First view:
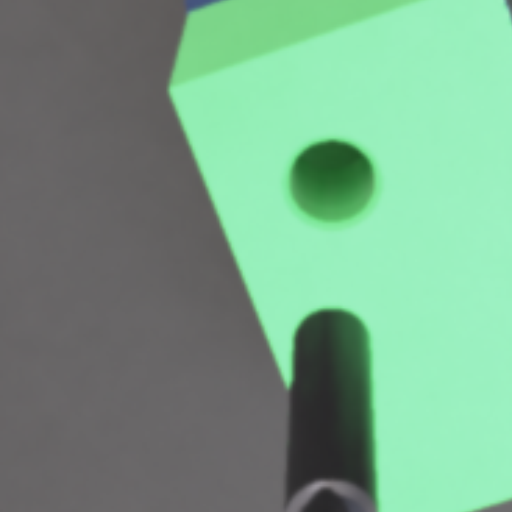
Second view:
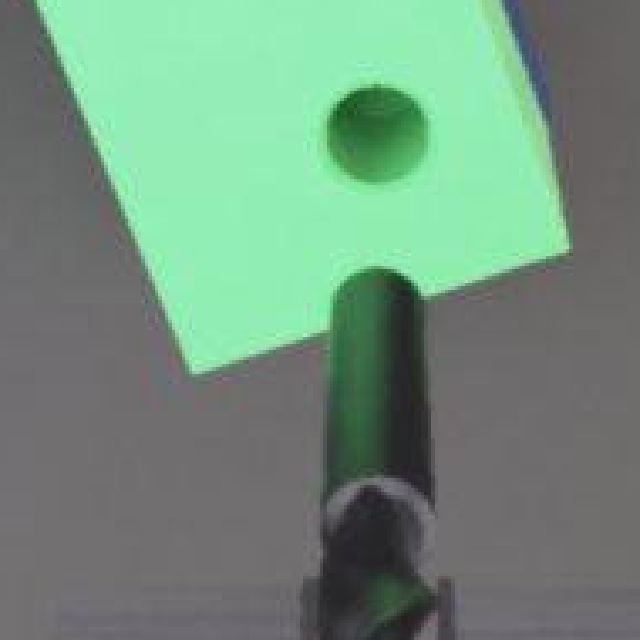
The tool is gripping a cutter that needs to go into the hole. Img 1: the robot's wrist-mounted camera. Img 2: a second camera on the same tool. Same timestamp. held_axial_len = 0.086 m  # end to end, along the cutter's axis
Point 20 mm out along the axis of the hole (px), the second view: (377, 210)
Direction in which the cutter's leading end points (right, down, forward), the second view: [0.00, -0.29, 0.96]
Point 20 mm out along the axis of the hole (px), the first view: (332, 241)
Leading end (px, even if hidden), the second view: (377, 307)
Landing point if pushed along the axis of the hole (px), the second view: (378, 126)
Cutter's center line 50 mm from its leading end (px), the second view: (377, 620)
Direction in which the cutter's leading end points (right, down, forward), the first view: [0.00, -0.29, 0.96]
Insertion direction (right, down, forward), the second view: [0.00, -0.29, 0.96]
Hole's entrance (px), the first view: (332, 183)
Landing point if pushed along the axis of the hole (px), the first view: (331, 193)
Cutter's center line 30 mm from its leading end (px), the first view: (331, 479)
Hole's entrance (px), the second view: (377, 137)
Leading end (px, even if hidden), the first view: (331, 340)
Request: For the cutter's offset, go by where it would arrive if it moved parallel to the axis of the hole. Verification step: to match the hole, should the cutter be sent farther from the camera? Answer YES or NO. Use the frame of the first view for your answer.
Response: NO
